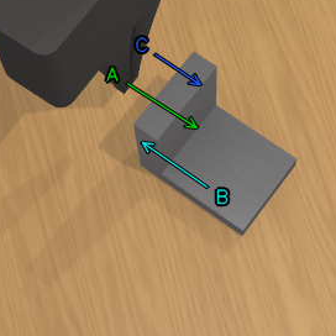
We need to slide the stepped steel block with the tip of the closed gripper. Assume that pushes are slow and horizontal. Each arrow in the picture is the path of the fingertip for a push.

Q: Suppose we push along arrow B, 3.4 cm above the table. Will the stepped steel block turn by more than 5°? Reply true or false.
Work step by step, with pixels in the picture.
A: The push goes from (207, 187) to (142, 142).
In the picture, it goes mostly left.
The center of mass is at (197, 137). Projected to the push's height, it's at (197, 129).
The push's line passes below the center of mass.
Pushing left, below the center of mass, turns it clockwise.
Answer: true
